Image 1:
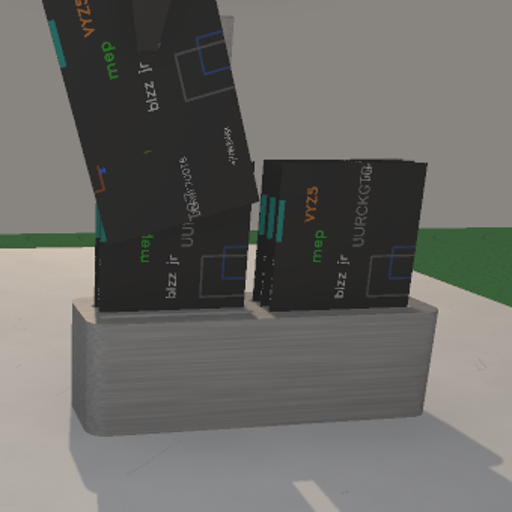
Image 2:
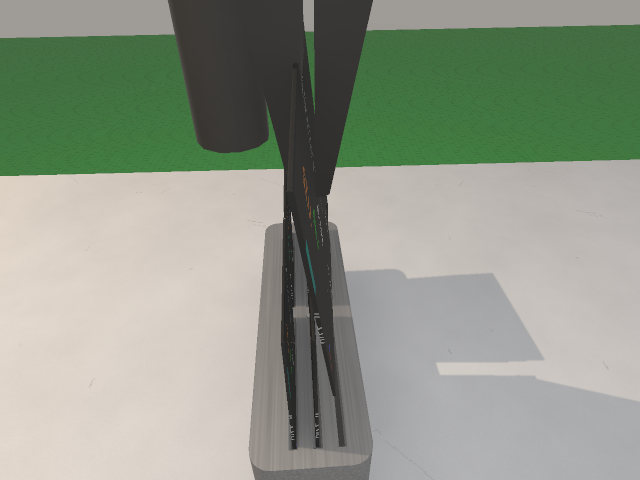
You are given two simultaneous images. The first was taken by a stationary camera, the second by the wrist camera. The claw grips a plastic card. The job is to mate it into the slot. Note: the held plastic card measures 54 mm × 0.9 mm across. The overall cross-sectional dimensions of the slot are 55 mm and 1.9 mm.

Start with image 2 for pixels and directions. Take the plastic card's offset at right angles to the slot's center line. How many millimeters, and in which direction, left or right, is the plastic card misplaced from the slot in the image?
1.1 mm, left

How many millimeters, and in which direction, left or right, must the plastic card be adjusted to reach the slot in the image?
1.1 mm, right

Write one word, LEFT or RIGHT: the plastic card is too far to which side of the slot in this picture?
LEFT

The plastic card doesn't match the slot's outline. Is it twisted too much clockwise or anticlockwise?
clockwise

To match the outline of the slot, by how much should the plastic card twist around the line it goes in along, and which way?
Anticlockwise, 4°.

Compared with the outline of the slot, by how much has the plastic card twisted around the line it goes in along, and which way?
Clockwise, 4°.

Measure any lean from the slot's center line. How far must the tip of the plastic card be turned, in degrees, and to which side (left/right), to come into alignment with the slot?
4 degrees, left

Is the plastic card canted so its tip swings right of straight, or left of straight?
Right

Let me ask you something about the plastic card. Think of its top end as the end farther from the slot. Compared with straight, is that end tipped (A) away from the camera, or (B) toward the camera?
B
